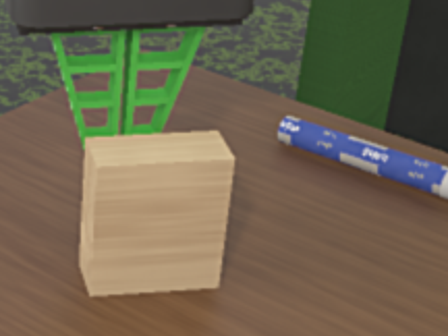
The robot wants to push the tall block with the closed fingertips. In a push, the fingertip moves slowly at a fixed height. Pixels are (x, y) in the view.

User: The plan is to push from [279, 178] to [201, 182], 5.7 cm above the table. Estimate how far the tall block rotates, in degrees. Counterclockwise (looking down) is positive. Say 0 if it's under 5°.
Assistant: -7
